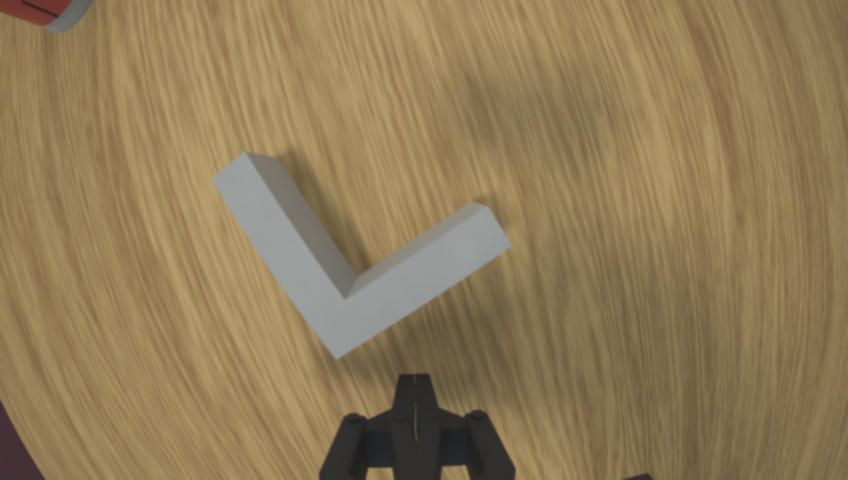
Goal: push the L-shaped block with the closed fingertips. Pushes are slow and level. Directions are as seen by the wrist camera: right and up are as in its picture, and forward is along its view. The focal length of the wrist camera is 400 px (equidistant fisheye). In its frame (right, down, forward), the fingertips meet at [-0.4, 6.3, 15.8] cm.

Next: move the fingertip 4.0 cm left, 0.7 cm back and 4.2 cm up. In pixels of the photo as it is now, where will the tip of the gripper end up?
[310, 293]

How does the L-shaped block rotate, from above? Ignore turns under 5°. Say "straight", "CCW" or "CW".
CW

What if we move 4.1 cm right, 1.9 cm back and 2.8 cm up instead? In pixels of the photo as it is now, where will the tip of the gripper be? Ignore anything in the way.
[527, 335]

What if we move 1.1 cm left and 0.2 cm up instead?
[389, 385]

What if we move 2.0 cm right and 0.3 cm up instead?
[463, 383]
